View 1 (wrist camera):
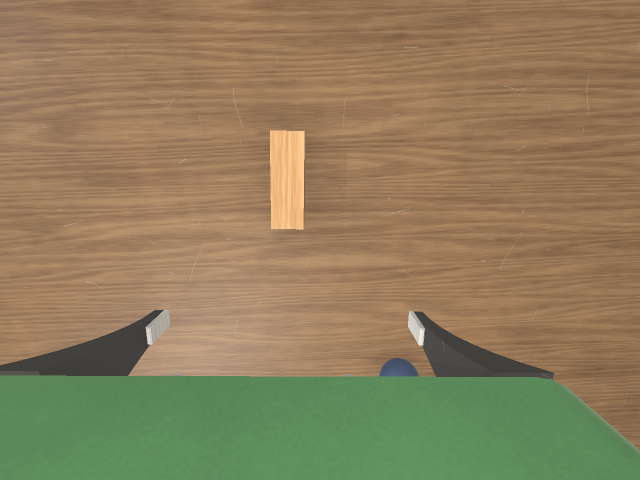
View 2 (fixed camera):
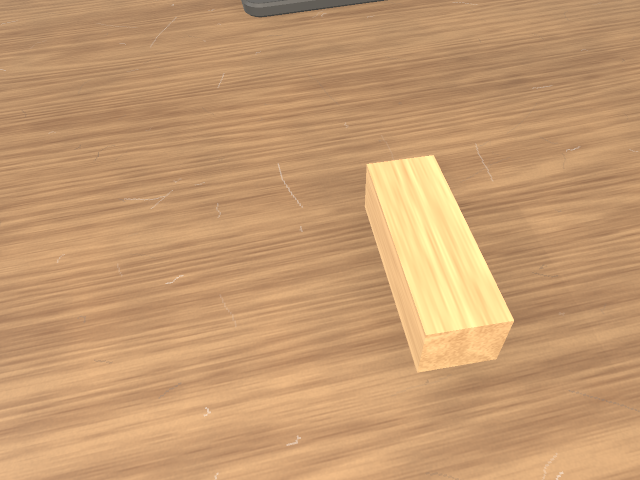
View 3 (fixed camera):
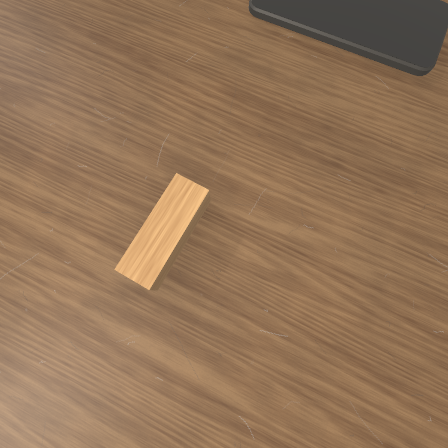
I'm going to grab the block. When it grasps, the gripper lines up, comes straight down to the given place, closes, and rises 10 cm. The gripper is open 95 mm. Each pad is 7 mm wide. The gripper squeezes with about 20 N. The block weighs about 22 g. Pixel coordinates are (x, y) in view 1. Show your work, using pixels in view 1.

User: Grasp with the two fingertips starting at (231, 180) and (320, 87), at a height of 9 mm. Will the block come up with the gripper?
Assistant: Way in: clear.
The fingers overlap it by 12 mm from their tips.
They meet a corner or a slope.
That's too steep for friction to hold.
Answer: No
